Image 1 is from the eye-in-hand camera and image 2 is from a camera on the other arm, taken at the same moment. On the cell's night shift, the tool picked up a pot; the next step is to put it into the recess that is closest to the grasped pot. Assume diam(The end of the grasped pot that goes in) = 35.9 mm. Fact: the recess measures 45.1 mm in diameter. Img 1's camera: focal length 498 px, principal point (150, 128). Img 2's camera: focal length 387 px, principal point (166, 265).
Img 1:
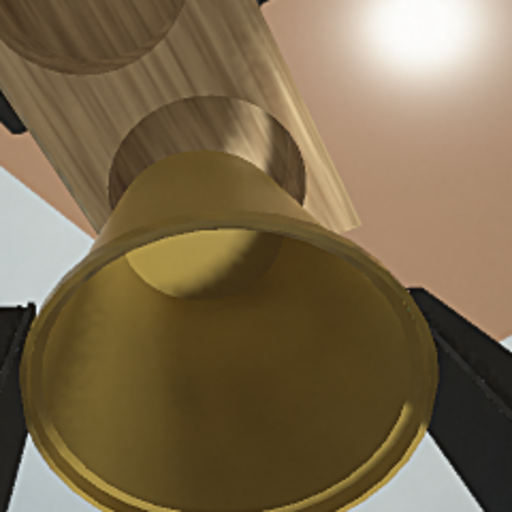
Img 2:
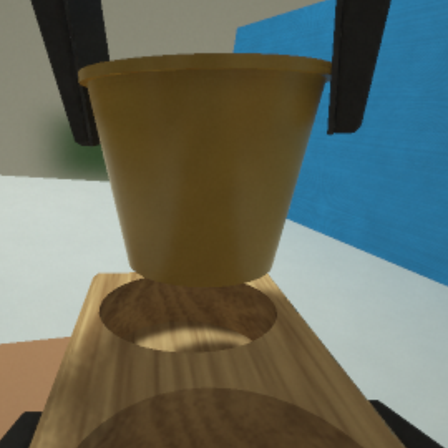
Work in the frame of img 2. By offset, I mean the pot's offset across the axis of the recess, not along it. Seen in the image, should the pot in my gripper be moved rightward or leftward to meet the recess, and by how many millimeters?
Leftward, 3.0 mm

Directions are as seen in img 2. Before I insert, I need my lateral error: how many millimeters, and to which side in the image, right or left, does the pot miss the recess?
3.0 mm, right

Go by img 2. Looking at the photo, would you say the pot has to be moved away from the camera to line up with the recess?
No

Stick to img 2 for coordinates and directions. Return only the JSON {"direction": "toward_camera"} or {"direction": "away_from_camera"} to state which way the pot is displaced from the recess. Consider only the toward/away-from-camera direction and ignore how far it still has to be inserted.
{"direction": "away_from_camera"}

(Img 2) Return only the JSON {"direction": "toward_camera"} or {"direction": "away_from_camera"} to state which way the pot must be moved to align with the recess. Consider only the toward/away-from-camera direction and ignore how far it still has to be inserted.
{"direction": "toward_camera"}
